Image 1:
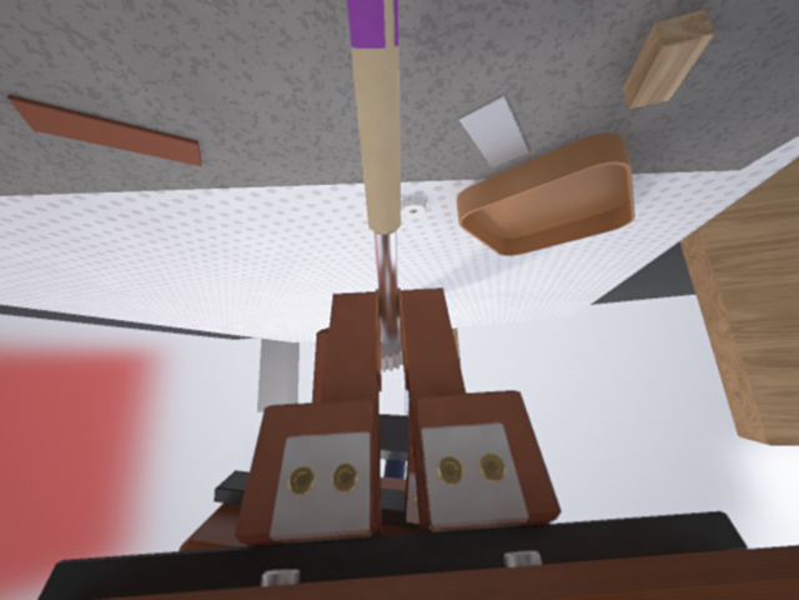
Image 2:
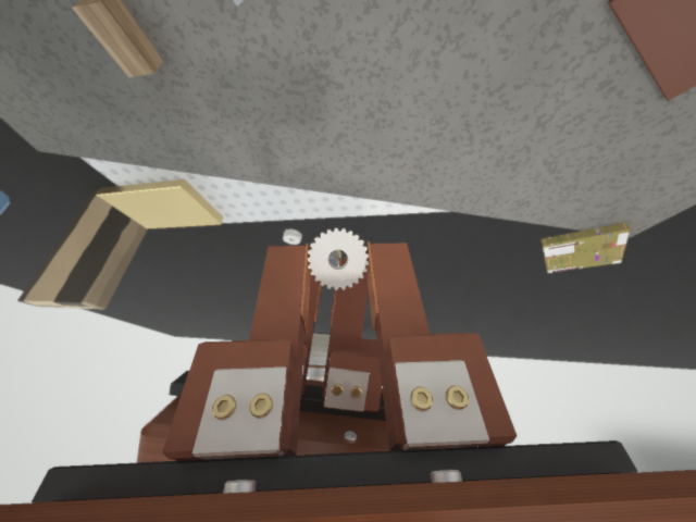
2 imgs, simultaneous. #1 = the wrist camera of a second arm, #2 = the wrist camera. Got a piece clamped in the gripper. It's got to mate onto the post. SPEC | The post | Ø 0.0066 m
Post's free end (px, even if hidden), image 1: (390, 340)
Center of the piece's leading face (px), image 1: (384, 334)
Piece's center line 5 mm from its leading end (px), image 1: (385, 342)
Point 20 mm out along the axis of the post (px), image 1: (392, 370)
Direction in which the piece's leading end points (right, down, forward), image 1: [-0.02, -0.73, -0.68]
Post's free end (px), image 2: (331, 265)
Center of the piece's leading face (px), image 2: (338, 257)
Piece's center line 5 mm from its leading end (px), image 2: (338, 258)
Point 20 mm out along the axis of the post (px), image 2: (329, 272)
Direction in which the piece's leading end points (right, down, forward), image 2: [-0.03, -0.08, 1.00]
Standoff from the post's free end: 0.2 mm
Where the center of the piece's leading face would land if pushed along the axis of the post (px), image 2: (338, 257)
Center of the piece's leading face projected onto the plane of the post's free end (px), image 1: (384, 333)
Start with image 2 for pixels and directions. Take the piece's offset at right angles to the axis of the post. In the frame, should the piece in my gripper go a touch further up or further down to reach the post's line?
down
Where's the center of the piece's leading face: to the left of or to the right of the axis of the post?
Right
